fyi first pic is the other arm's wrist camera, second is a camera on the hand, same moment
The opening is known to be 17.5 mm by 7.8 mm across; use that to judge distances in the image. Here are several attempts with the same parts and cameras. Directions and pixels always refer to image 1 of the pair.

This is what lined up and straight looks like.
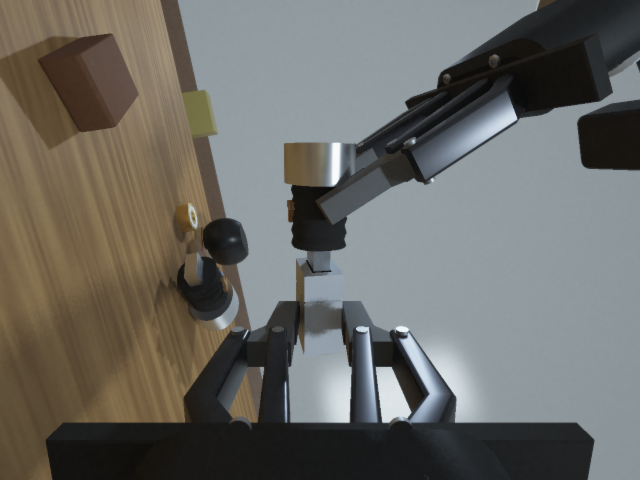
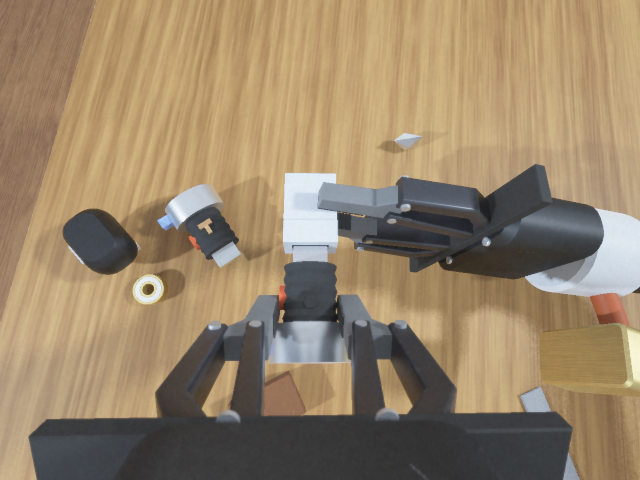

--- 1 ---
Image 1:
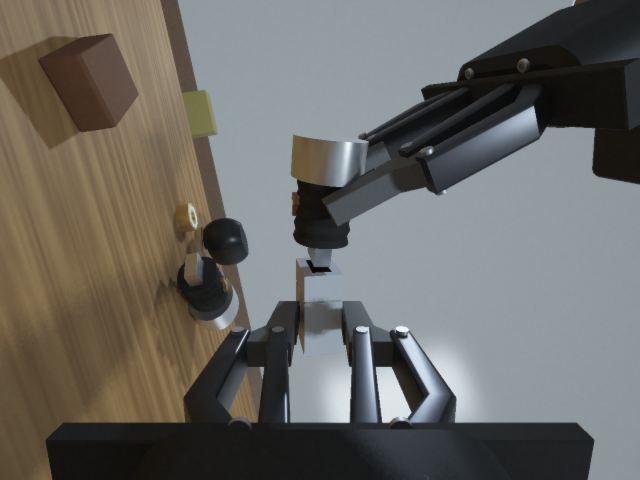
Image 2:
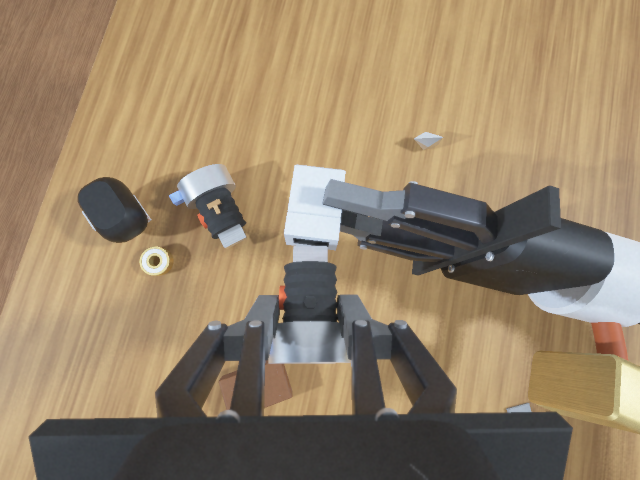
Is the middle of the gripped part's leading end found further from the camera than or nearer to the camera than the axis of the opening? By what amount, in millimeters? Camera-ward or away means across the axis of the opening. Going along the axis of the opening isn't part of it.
0.0 mm
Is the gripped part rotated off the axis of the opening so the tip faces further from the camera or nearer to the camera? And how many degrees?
6.2° further
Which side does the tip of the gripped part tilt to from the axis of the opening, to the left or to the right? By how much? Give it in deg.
4.6° left
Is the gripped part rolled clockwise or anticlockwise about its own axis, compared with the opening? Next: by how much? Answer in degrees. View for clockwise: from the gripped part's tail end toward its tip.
0.0°
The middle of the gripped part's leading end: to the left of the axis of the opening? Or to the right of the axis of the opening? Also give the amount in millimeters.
0.0 mm
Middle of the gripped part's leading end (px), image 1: (318, 259)
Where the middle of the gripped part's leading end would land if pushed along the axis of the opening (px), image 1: (318, 265)
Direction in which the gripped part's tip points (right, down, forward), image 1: [-0.09, 0.93, 0.35]

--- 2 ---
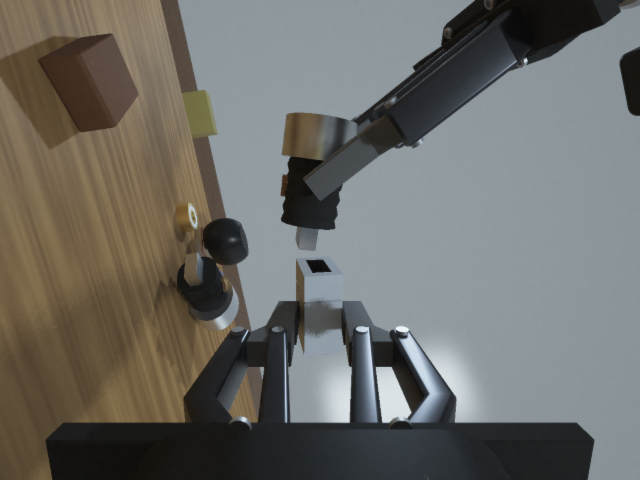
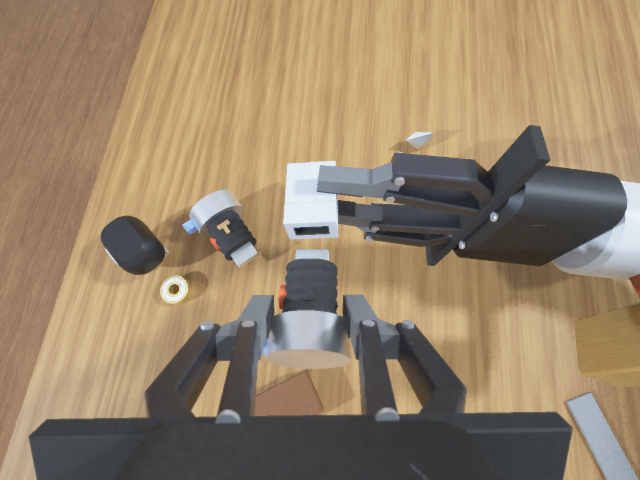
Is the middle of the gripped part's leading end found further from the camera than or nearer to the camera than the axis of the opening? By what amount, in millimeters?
1.1 mm nearer
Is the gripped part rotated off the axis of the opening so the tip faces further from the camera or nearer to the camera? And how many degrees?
1.9° nearer
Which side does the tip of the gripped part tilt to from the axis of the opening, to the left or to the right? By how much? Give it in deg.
7.5° left
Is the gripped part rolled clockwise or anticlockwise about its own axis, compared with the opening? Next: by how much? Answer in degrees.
3.1° clockwise
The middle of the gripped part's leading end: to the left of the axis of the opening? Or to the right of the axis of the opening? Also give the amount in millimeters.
6.3 mm left
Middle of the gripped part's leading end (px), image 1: (304, 245)
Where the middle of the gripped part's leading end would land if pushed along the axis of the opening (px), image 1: (304, 266)
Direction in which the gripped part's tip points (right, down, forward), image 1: [-0.14, 0.97, 0.21]

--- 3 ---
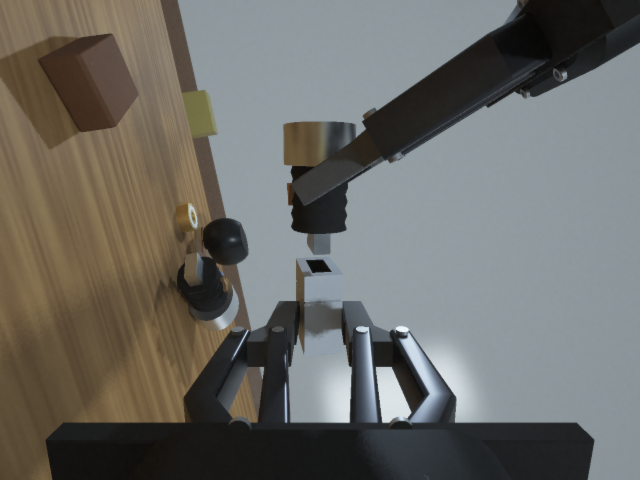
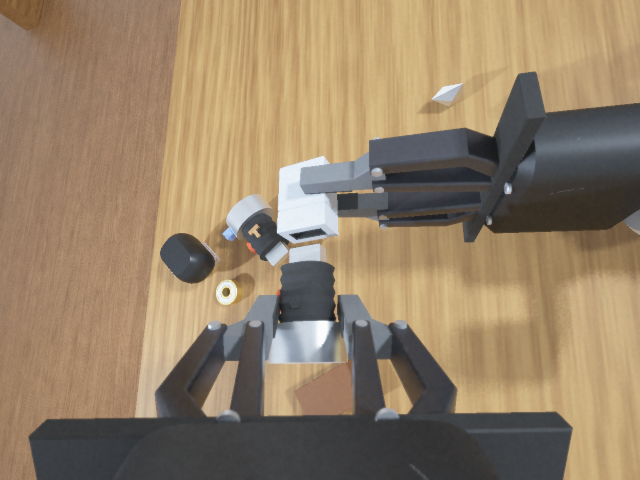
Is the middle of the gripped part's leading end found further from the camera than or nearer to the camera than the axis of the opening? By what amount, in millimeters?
0.1 mm further
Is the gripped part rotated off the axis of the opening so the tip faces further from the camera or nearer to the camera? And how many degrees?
0.0°
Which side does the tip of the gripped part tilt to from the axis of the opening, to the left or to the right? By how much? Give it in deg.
0.2° right
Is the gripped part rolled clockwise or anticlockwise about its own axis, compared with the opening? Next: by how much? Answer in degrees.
0.0°
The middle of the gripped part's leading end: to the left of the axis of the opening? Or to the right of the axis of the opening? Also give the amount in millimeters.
0.0 mm
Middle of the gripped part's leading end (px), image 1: (318, 249)
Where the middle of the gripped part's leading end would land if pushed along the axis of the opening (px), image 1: (318, 265)
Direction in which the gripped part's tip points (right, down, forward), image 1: [-0.01, 0.97, 0.25]
